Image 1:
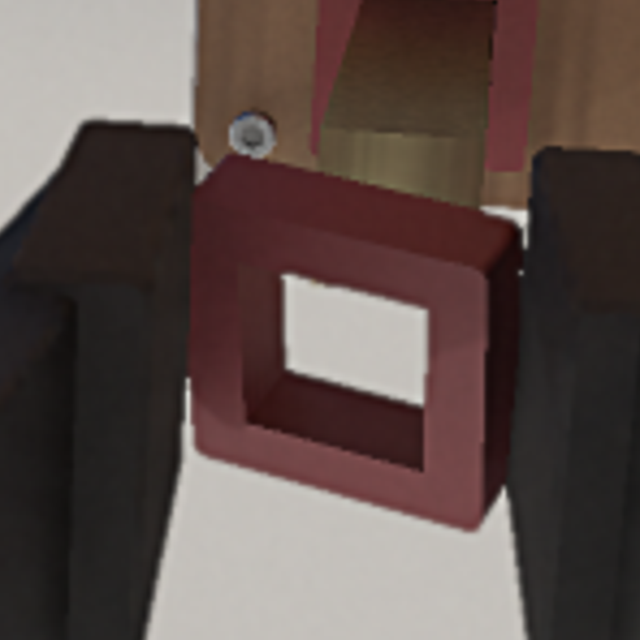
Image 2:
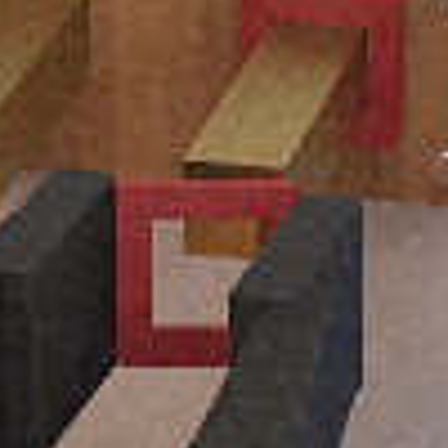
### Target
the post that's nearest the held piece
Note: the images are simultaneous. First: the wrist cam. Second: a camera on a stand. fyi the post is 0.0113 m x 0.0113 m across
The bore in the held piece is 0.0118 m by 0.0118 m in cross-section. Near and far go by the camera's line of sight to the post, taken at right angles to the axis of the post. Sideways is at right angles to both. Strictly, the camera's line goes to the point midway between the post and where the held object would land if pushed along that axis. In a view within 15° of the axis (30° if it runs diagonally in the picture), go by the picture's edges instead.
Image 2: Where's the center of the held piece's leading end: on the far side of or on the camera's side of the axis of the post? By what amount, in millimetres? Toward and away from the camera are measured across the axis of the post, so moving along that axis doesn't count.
1 mm to the camera's side
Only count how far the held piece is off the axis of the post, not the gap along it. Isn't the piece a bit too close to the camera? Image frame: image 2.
Yes
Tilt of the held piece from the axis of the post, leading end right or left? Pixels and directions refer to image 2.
left
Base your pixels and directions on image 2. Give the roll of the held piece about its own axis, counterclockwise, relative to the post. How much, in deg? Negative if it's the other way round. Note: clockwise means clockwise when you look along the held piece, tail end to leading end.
0.0
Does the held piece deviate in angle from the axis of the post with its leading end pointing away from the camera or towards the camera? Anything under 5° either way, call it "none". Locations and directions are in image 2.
away
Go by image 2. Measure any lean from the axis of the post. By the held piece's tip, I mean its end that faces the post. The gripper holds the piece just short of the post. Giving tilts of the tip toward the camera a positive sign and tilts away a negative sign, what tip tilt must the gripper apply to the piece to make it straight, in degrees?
+24.6°
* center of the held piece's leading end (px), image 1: (373, 314)
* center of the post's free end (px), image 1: (397, 213)
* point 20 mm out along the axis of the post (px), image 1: (381, 311)
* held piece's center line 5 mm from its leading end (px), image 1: (337, 360)
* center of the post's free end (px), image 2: (234, 211)
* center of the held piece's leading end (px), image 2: (201, 270)
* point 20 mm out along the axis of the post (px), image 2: (194, 281)
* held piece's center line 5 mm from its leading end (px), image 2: (208, 275)
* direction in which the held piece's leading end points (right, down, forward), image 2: [-0.32, -0.14, 0.94]
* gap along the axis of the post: 19 mm
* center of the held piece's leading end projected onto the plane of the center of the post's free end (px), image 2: (239, 206)
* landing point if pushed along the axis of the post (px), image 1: (389, 223)
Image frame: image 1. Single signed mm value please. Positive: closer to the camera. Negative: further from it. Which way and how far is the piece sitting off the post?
-1
